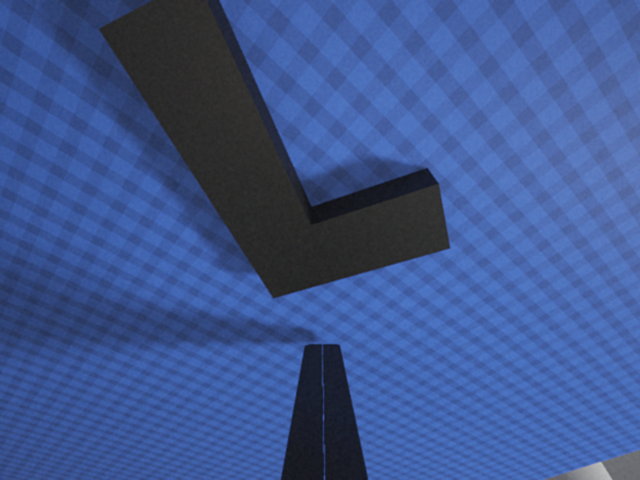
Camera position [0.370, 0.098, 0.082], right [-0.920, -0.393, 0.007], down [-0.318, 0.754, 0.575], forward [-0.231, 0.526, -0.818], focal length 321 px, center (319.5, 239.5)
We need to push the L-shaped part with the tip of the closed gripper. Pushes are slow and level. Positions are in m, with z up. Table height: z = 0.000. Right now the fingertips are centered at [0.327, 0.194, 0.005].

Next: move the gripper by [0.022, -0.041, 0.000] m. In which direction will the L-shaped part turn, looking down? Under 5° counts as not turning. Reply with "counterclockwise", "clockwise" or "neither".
neither
